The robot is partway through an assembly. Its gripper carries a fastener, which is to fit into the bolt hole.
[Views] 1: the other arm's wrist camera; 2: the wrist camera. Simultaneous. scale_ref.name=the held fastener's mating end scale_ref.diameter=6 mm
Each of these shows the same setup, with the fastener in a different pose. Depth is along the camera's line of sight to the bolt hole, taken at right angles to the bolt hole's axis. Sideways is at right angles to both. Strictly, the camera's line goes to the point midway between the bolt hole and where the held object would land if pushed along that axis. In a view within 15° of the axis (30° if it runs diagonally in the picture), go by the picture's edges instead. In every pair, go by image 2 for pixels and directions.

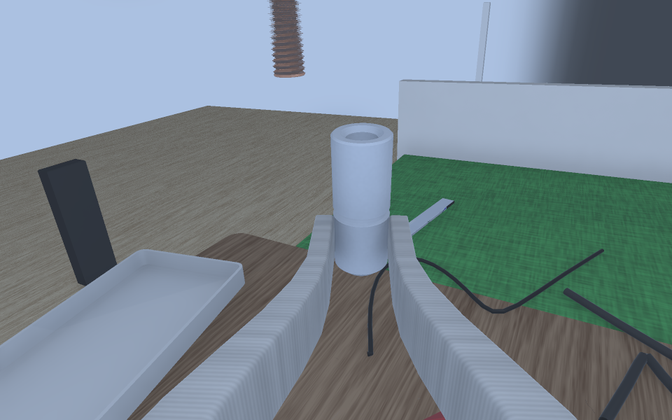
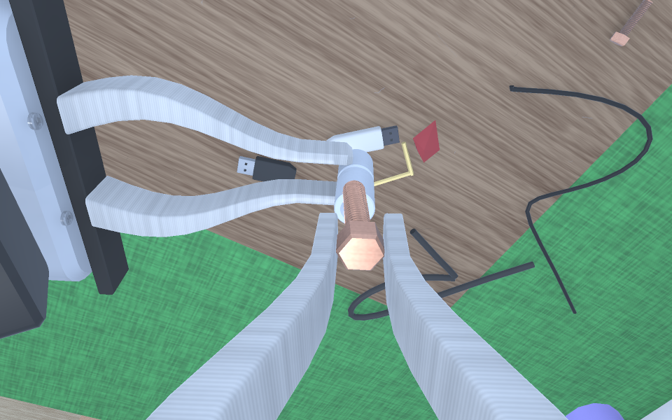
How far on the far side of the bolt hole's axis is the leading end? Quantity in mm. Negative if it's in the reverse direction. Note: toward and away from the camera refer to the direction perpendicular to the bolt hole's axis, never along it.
-13.4
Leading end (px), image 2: (353, 189)
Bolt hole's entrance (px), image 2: (354, 209)

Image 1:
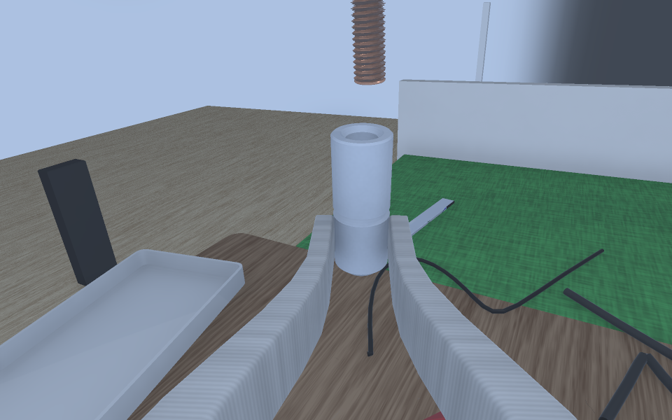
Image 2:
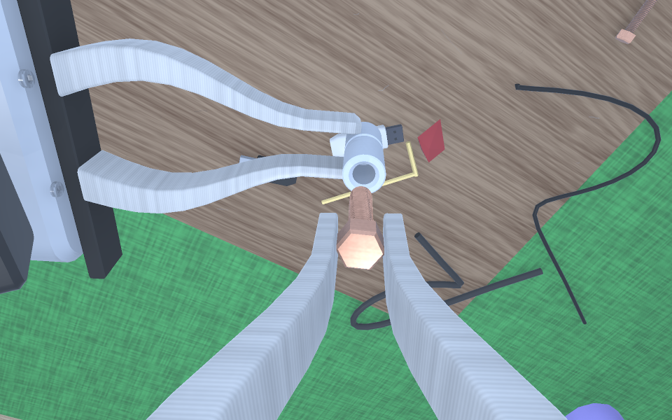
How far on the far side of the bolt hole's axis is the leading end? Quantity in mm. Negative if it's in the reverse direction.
+1.3
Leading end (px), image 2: (360, 195)
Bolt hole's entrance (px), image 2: (363, 175)

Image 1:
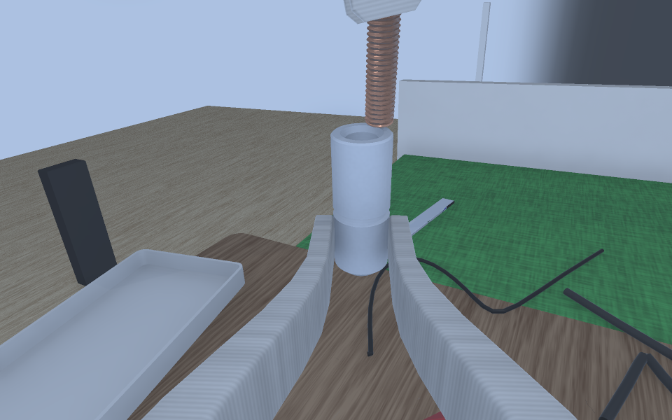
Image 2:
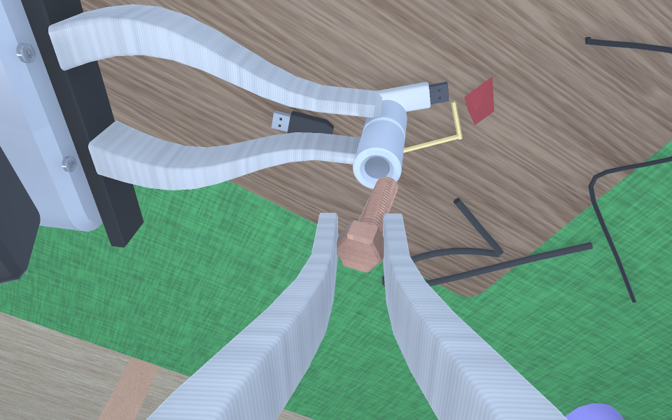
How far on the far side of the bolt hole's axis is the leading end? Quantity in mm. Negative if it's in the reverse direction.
+3.5
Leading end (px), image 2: (387, 185)
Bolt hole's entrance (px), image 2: (376, 170)

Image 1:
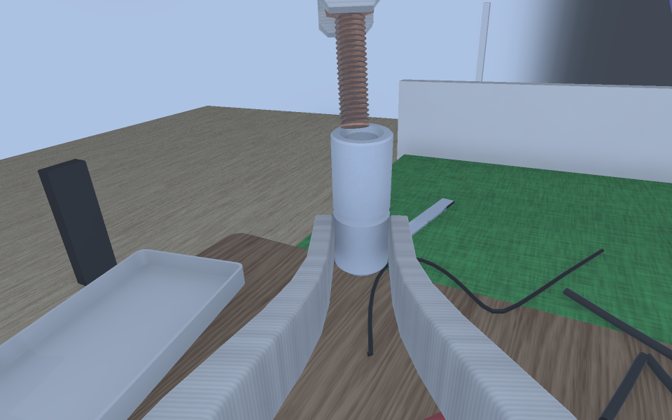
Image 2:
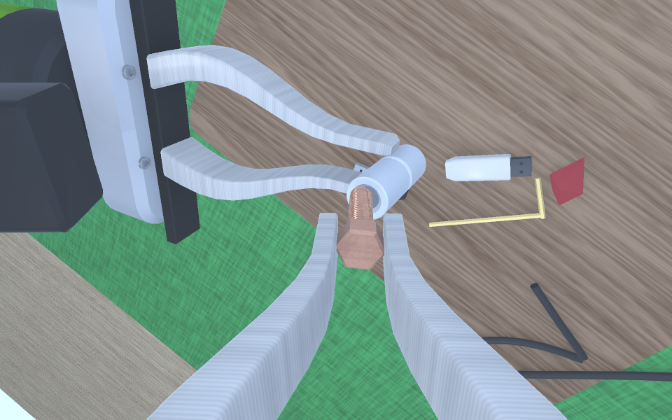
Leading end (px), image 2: (360, 195)
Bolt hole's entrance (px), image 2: (366, 199)

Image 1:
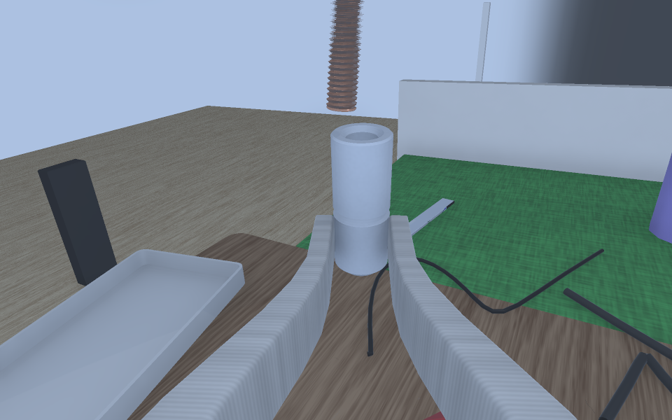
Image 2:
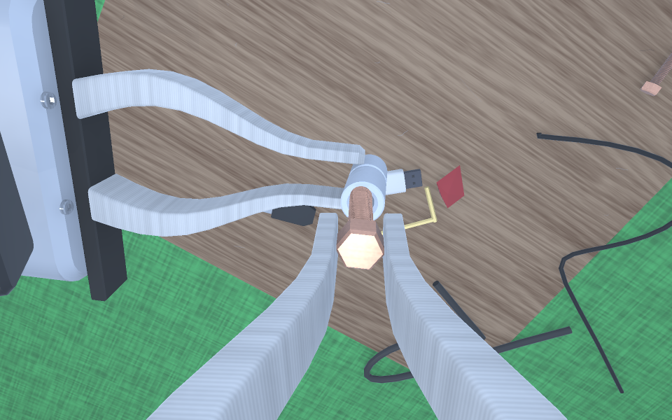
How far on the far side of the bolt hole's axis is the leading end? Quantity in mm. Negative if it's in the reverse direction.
-3.9
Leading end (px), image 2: (360, 195)
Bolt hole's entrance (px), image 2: (362, 203)
